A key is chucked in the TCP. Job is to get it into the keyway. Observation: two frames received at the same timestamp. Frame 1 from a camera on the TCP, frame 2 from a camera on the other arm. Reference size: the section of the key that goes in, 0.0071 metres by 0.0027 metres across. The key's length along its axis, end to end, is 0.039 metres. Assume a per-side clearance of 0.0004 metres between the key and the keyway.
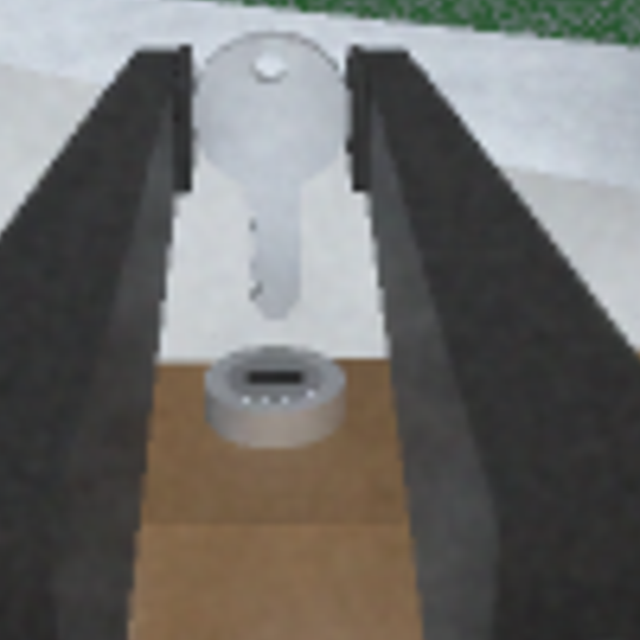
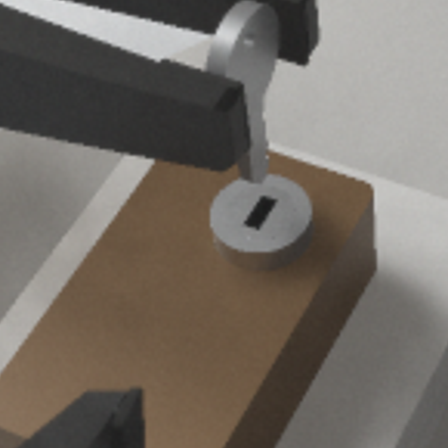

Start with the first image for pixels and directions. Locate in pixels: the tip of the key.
(274, 315)
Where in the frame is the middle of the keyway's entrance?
(274, 378)
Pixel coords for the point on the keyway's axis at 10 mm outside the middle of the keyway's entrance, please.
(274, 312)
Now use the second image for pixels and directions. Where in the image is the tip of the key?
(257, 178)
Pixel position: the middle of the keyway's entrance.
(260, 212)
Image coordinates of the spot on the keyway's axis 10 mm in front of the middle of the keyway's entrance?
(255, 176)
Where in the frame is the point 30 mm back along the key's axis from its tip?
(242, 57)
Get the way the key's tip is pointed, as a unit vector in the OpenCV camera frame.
[0.03, 0.65, 0.76]
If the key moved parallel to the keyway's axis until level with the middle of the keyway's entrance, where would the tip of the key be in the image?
(261, 212)
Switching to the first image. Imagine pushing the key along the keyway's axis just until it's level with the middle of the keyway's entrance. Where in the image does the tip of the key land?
(274, 377)
